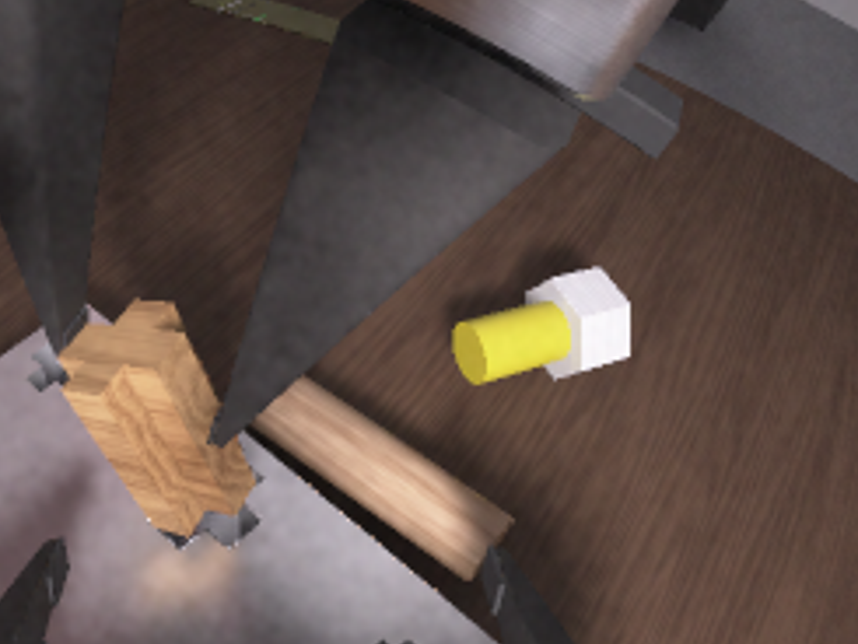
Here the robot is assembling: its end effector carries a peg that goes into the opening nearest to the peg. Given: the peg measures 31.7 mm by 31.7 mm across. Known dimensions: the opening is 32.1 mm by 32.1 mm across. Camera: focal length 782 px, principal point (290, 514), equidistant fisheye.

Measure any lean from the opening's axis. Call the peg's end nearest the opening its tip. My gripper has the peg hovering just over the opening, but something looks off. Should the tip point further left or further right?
Further left.
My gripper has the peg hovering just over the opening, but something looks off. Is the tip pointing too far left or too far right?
Too far right.
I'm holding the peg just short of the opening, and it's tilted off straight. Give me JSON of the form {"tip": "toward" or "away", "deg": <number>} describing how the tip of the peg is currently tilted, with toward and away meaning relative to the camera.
{"tip": "toward", "deg": 12}
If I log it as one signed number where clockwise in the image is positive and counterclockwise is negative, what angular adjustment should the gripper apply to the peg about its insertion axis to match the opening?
18°
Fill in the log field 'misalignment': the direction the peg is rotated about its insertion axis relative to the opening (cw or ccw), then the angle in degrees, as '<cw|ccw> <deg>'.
ccw 18
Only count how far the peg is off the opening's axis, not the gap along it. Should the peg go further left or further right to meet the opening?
right
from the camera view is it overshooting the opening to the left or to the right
to the left
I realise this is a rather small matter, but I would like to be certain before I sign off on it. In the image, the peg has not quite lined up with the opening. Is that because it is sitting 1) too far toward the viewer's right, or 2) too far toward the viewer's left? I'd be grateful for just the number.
2
